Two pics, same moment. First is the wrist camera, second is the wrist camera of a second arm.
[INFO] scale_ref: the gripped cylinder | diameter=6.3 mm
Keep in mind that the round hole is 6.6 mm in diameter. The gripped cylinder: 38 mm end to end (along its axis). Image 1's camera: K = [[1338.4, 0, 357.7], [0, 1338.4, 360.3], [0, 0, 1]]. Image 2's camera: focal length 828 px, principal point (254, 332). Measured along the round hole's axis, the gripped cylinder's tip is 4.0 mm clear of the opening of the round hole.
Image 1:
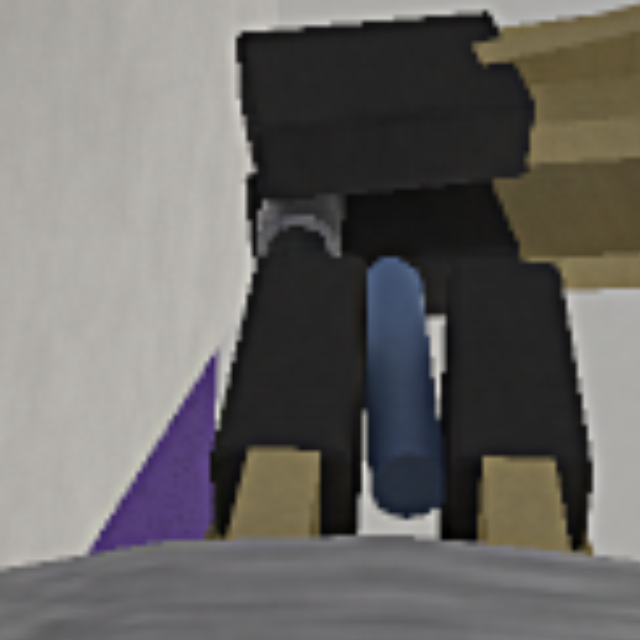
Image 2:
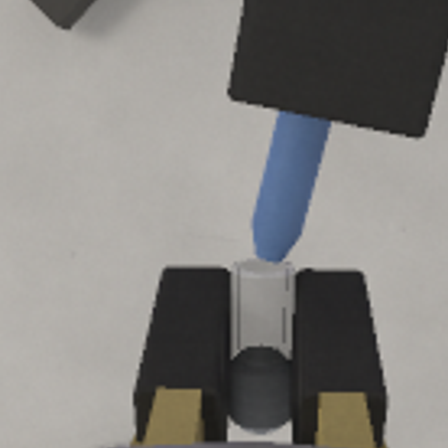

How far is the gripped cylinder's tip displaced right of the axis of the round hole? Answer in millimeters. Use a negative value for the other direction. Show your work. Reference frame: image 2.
Tip at (269, 257), round hole at (263, 266)
Gap along the axis ≈ 4.0 mm
Pushed straight in, it lands at (268, 288)
Its miss has a component of 5.6 px right
Scale that way ≈ 7.63 px/mm
Offset = 5.6 / 7.63 = 0.7 mm
Answer: 0.7
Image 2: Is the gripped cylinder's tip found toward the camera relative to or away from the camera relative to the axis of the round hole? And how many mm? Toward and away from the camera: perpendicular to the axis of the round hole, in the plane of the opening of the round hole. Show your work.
Image 2: tip at (269, 257), round hole at (263, 266)
Image 1: tip at (389, 271), round hole at (297, 250)
Let g be the gap along the axis, d the offset away from image 2's camera, and s the offset to the right in image 2
s ≈ 0.7 mm
In image 2 it looks 1.1 mm out along the axis: 0.96 g + 0.27 d = 1.1
In image 1 it looks 9.8 mm across the axis (right is positive): -0.99 d - 0.12 s = 9.8
Solving: g = 4.0 mm, d = -10.0 mm
Answer: toward, 10.0 mm
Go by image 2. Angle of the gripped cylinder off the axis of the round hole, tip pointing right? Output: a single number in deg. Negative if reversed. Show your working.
Tip at (269, 257)
10 mm back along its center line: (289, 178)
If it were straight, that would be at (271, 175)
The difference has a component of 18.1 px right
At about 8.39 px/mm, that's 18.1 / 8.39 = 2.2 mm
Its back end leans asin(2.2 / 10) = 13° that way, so its tip points left
Answer: -13
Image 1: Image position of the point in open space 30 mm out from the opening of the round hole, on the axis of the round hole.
(272, 456)
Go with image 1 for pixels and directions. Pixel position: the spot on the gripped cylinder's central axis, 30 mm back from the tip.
(403, 431)
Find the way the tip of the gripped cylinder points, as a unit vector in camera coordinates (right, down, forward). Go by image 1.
[-0.02, -0.51, 0.86]
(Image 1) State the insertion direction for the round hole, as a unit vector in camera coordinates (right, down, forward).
[0.04, -0.68, 0.73]
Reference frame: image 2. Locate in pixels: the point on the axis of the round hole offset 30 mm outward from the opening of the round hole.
(268, 31)
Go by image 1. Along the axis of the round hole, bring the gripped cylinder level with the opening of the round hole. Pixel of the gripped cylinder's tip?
(390, 247)
